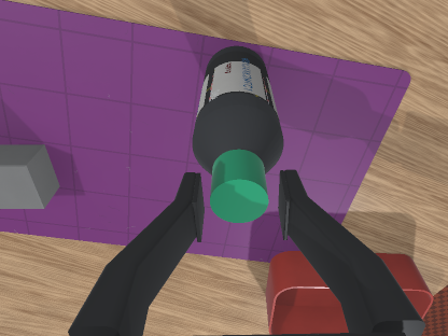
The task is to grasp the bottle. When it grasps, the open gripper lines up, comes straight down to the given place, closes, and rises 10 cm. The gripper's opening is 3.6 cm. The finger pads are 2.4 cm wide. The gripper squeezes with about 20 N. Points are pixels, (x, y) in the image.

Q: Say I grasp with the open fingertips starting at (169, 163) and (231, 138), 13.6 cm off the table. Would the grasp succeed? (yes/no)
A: no
